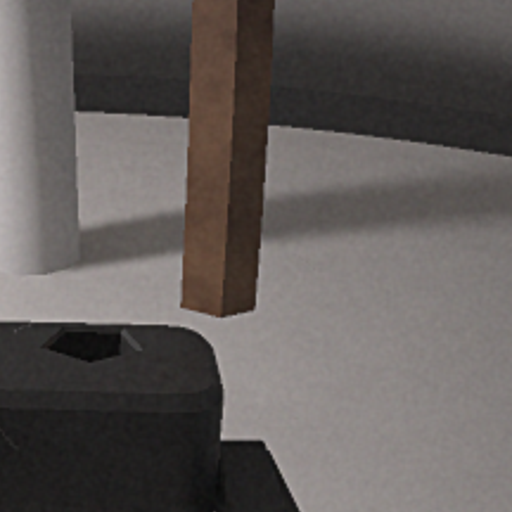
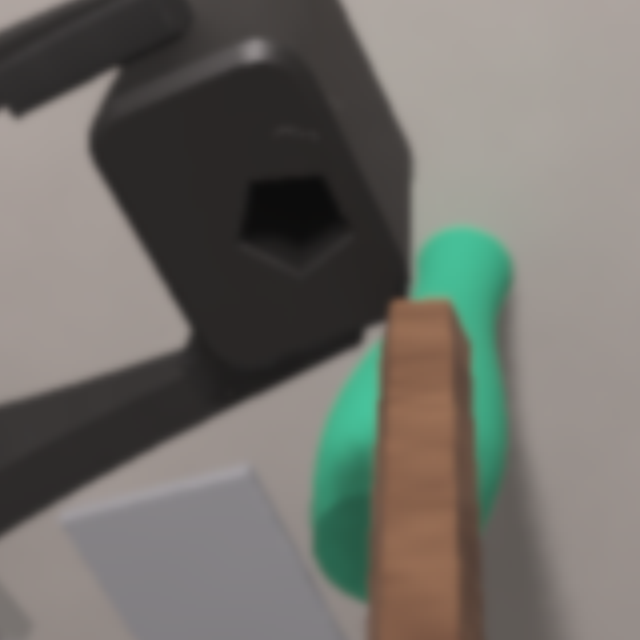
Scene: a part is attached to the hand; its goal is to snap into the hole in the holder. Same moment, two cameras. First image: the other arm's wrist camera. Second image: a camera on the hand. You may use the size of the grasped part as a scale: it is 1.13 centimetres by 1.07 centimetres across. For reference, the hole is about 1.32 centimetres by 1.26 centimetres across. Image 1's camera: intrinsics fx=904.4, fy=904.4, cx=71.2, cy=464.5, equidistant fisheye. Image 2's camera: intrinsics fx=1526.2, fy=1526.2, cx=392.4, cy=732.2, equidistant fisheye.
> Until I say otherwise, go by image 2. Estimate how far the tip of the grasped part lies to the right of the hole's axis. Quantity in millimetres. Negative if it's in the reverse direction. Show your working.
Tip at [424, 333], hole at [293, 223]
Gap along the axis ≈ 3.2 mm
Pushed straight in, it lands at [424, 320]
Its miss has a component of 138.1 px to the right
Scale that way ≈ 8.27 px/mm
Offset = 138.1 / 8.27 = 16.7 mm
Answer: 16.7

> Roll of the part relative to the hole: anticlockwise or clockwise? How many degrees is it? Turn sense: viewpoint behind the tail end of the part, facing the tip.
0 degrees

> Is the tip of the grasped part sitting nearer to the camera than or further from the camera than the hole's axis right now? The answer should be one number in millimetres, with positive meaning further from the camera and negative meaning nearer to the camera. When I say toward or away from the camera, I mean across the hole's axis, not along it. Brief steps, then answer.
Image 2: tip at [424, 333], hole at [293, 223]
Image 1: tip at [216, 305], hole at [92, 342]
Let g be the gap along the axis, d the offset away from image 2's camera, and s the offset to the right in image 2
s ≈ 16.7 mm
In image 2 it looks 10.7 mm out along the axis: 0.44 g + 0.89 d - 0.09 s = 10.7
In image 1 it looks 6.1 mm out along the axis: 0.93 g - 0.18 d + 0.32 s = 6.1
Solving: g = 3.2 mm, d = 12.1 mm
Answer: 12.1

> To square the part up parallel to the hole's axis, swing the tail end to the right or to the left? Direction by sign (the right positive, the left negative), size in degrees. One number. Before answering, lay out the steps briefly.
Tip at [424, 333]
50 mm back along its center line: [423, 593]
If it were straight, that would be at [423, 593]
The difference has a component of 0.5 px to the right
At about 10.43 px/mm, that's 0.5 / 10.43 = 0.0 mm
Its tail end leans asin(0.0 / 50) = 0° that way
Answer: 0

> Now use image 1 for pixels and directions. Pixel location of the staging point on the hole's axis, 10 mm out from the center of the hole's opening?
[93, 275]

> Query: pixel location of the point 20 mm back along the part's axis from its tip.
[224, 175]

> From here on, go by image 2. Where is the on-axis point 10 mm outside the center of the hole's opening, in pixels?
[286, 260]

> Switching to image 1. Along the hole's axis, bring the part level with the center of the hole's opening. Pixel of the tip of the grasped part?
[215, 324]
